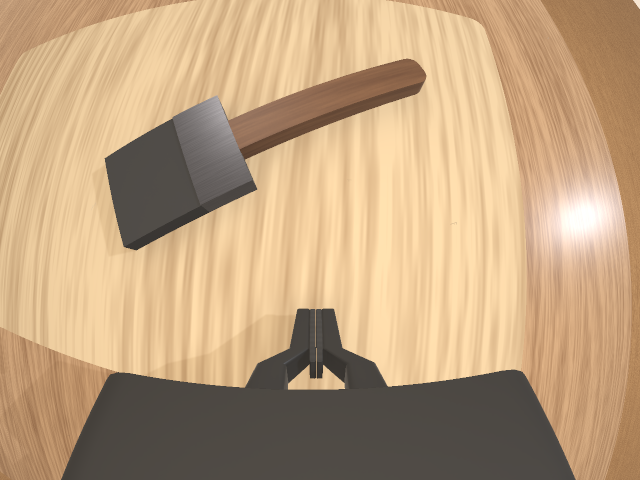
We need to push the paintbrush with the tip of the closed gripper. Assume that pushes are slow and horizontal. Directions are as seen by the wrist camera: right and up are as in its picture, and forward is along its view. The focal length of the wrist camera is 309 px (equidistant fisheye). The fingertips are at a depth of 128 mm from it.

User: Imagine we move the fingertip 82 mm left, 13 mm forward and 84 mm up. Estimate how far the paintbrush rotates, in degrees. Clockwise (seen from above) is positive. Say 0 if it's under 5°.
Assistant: 28
